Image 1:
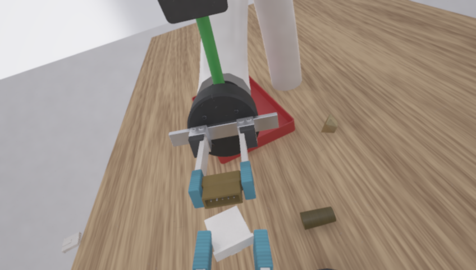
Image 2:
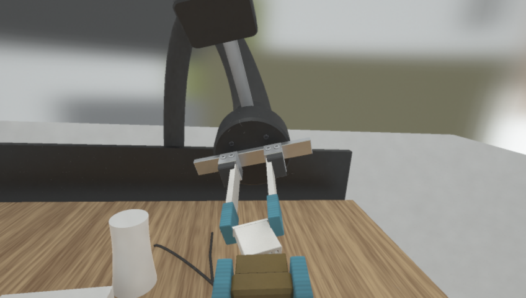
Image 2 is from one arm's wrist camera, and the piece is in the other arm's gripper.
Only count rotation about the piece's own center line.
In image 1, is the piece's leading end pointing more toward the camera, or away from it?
away
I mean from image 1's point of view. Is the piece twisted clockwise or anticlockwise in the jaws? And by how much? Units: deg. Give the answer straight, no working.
anticlockwise, 13 degrees
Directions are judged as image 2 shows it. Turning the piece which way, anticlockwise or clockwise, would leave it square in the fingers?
anticlockwise
